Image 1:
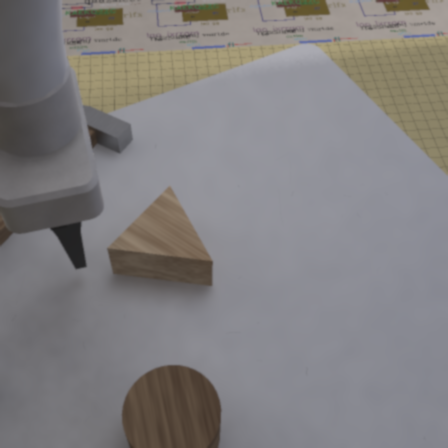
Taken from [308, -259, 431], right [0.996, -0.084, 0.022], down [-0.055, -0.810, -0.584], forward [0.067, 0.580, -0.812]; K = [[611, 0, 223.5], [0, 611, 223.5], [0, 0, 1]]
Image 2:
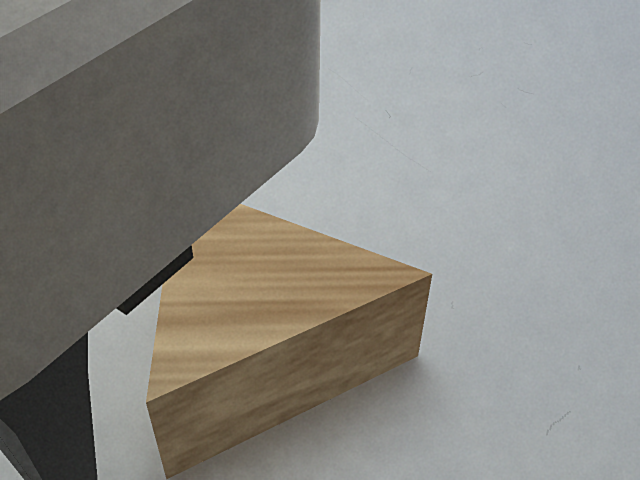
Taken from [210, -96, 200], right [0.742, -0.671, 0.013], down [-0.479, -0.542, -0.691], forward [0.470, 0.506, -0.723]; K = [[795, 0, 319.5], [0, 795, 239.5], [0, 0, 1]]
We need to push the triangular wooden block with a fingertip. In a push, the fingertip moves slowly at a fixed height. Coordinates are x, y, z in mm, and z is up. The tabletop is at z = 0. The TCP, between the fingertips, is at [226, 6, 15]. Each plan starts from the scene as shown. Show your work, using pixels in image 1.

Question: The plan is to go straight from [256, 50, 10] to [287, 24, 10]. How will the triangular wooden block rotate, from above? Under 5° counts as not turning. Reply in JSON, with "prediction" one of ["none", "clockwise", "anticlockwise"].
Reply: Center of mass: [164, 243]
Path: [121, 221] to [158, 245]
The line of the push goes through the center of mass.
That leaves almost no lever to turn it.
Answer: {"prediction": "none"}

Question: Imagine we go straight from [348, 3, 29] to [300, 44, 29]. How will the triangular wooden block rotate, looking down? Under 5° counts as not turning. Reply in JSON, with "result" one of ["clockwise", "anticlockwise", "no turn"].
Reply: Center of mass: [164, 243]
Path: [234, 249] to [171, 211]
Looking along the push, its line passes 24 mm right of the center of mass.
Pushing on the right turns it counterclockwise.
Answer: {"result": "anticlockwise"}

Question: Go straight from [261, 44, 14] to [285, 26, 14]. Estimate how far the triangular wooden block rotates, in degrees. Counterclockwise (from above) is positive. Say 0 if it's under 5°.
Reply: Center of mass: [164, 243]
Path: [126, 224] to [155, 240]
Looking along the push, its line passes 1 mm left of the center of mass.
That leaves almost no lever to turn it.
Answer: 0
